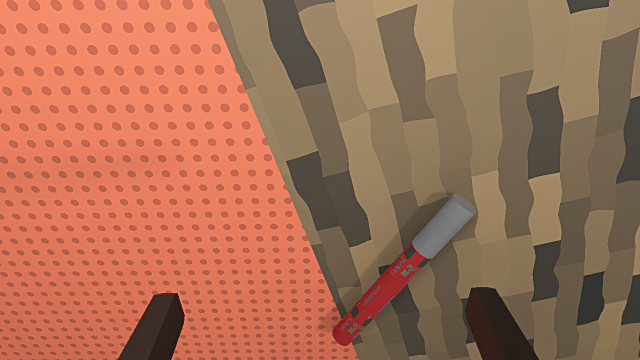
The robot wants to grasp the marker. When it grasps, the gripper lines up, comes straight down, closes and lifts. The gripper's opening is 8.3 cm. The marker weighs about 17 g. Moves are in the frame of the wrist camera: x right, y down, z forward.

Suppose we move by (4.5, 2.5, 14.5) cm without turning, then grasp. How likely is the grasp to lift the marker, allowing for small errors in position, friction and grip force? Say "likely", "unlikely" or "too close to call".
likely
